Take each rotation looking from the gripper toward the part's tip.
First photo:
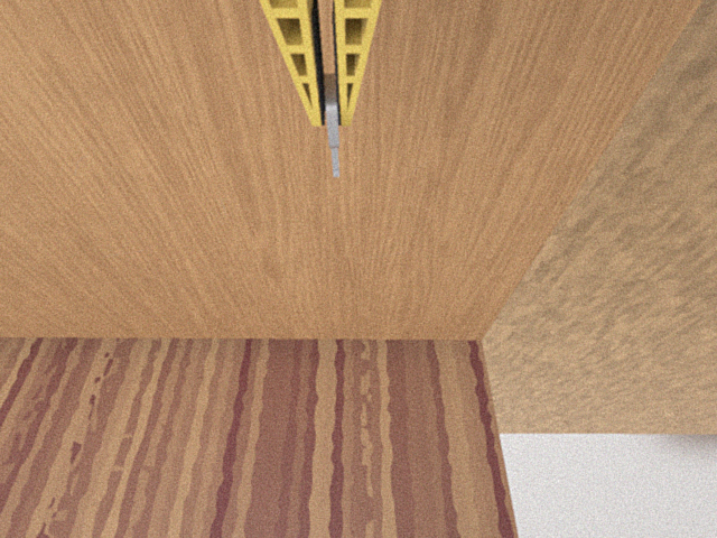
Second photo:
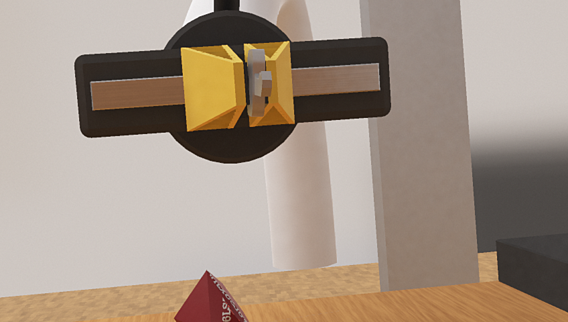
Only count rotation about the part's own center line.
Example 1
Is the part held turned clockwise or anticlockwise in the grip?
anticlockwise
